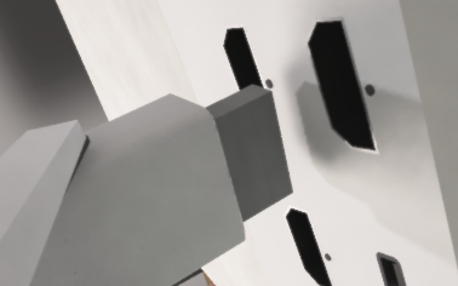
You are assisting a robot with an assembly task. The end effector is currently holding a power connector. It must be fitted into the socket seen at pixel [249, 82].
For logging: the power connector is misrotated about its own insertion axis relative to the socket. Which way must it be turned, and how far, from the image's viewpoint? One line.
counterclockwise 10 degrees

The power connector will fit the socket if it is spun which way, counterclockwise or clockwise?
counterclockwise

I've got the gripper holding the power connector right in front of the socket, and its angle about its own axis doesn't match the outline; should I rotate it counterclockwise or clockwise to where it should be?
Rotate it 10° counterclockwise.

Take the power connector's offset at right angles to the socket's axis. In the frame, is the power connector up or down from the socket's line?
It's down from the line in the frame.

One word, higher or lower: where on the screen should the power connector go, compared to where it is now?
higher

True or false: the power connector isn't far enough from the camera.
True

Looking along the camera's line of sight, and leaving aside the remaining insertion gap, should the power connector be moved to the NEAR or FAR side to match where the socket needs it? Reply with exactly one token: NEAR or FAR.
FAR

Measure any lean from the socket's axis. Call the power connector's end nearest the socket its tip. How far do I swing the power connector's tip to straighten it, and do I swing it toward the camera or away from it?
2°, toward the camera

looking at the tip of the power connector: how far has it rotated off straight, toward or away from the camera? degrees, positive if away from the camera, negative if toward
+2°
